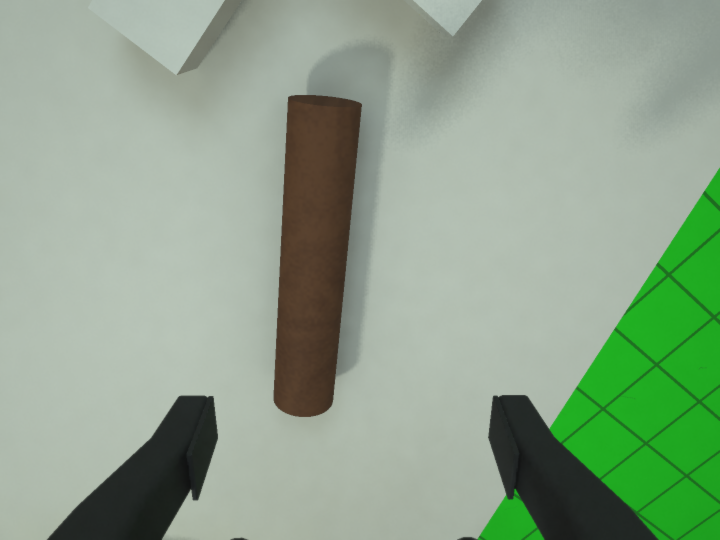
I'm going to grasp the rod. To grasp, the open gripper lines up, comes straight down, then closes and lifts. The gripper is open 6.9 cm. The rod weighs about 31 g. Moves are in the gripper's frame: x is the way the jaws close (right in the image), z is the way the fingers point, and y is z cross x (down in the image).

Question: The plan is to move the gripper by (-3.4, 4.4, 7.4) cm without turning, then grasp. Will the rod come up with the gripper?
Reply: Yes.
